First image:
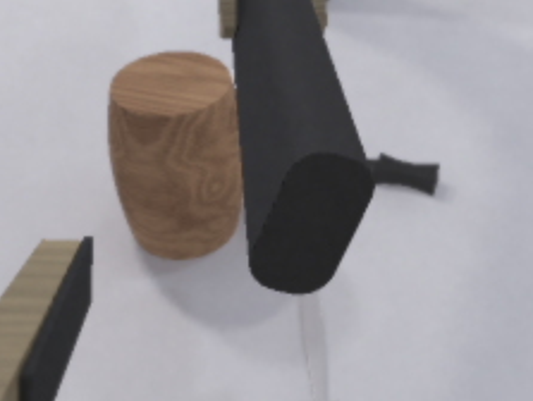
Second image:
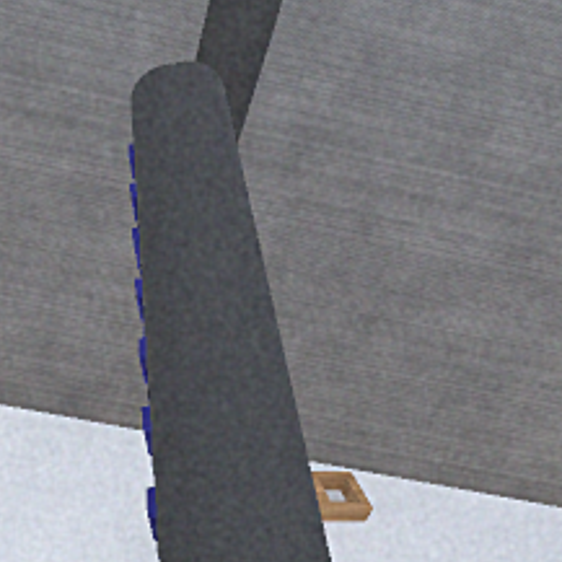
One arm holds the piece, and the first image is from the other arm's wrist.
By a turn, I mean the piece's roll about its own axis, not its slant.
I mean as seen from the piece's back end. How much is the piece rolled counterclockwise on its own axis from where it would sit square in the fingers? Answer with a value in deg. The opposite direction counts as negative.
+16.9
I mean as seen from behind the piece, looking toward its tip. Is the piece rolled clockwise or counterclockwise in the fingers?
counterclockwise
